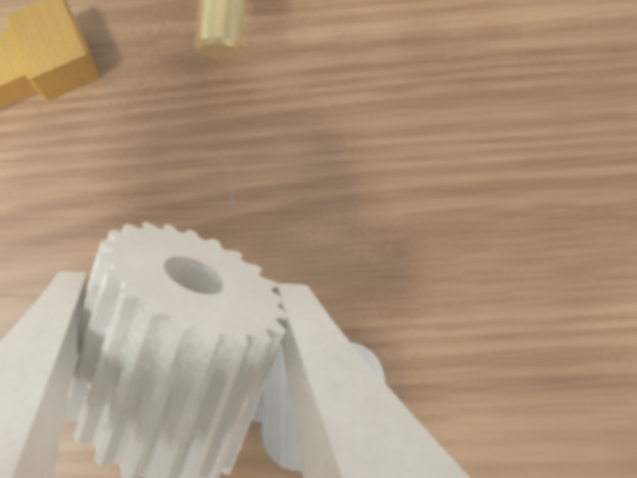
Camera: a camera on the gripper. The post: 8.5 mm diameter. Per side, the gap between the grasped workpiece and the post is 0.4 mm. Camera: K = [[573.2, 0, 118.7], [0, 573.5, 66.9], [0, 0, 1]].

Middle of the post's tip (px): (217, 51)
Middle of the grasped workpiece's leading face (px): (193, 274)
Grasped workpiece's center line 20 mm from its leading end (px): (154, 386)
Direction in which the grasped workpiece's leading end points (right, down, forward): [0.28, -0.94, -0.19]
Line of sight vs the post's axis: 67°
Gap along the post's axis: 38.0 mm
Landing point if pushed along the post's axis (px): (213, 41)
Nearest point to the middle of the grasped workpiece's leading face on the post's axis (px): (200, 276)
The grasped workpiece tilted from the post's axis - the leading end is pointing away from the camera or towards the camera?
Towards
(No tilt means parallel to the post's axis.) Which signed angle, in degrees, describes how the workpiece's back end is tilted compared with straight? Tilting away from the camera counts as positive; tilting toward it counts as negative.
+30°
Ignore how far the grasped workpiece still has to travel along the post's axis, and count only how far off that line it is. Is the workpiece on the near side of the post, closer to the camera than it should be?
Yes
